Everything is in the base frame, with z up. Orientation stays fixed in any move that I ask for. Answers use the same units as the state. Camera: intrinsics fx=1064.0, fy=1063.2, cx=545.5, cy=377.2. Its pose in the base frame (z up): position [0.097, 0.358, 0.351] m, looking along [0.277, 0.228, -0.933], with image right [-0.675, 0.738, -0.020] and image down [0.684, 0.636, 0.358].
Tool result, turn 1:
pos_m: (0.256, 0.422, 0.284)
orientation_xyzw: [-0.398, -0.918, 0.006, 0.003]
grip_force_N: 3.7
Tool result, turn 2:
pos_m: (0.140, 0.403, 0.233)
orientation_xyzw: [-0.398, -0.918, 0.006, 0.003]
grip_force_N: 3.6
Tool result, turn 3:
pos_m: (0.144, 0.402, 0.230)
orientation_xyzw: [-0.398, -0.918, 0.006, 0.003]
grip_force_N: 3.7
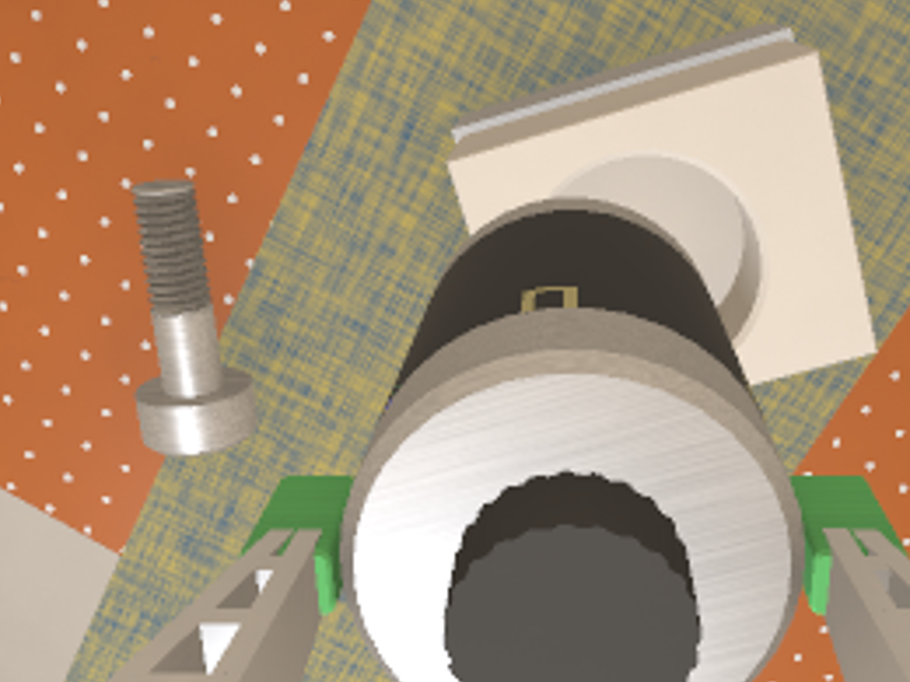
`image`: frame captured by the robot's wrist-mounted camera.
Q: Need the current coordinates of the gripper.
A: (0.144, 0.402, 0.230)

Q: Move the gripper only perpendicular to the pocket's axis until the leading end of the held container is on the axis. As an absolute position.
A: (0.138, 0.423, 0.230)

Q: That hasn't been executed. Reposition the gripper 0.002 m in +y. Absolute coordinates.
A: (0.144, 0.404, 0.230)

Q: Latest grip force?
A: 3.7 N
